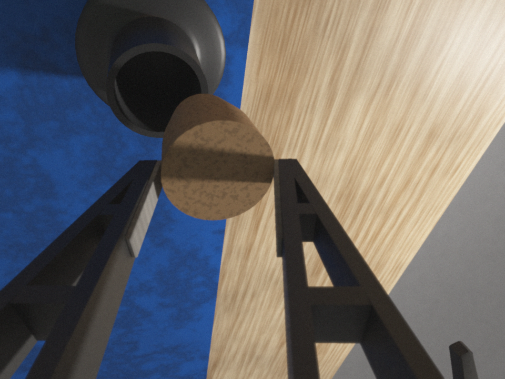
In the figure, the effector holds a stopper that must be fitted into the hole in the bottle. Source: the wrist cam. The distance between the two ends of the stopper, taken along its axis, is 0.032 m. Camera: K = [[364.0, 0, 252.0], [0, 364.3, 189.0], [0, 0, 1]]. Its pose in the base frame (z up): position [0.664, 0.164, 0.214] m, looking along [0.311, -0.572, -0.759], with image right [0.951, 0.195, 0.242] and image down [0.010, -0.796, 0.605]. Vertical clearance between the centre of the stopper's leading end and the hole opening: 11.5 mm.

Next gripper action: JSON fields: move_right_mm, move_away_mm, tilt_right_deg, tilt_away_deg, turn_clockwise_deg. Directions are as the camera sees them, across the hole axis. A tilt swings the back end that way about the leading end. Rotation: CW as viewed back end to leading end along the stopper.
{"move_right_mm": -12.1, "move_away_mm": -7.6, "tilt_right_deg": 0, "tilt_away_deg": 5, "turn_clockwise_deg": 0}
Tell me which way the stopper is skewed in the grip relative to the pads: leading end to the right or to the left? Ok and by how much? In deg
15° left
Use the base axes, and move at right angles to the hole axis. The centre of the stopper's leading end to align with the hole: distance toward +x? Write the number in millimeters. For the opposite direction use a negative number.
-13.7
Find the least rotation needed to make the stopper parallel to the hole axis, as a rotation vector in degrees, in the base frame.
[5, 1, 0]
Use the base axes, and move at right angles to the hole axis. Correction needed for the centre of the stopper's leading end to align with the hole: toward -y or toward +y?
+y
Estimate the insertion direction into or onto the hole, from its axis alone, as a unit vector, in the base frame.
[0.00, 0.00, -1.00]
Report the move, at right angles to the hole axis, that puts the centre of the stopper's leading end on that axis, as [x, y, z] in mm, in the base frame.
[-13.7, 4.1, 0.0]
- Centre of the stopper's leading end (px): [203, 124]
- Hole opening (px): [159, 94]
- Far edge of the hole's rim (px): [168, 131]
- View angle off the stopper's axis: 24°
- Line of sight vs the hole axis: 23°
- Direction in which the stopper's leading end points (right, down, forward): [-0.24, -0.54, 0.81]
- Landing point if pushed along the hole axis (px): [198, 109]
